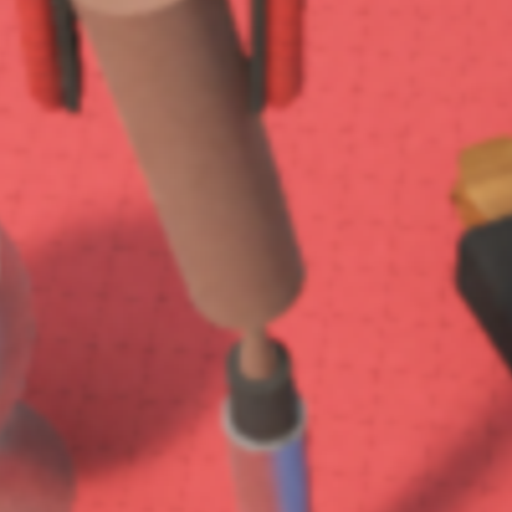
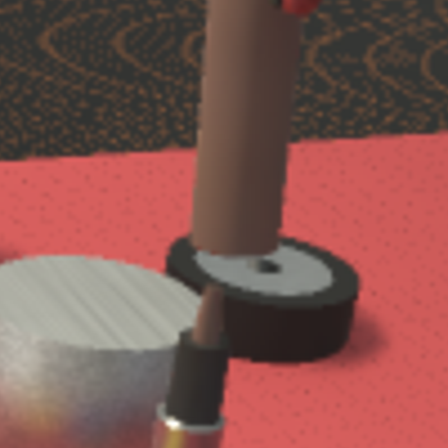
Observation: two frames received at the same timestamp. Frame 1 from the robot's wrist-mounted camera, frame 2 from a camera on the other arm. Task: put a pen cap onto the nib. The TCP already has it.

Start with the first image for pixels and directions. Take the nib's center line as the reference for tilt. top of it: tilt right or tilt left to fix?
right
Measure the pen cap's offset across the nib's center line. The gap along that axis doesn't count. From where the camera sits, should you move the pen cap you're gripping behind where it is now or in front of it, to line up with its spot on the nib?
In front
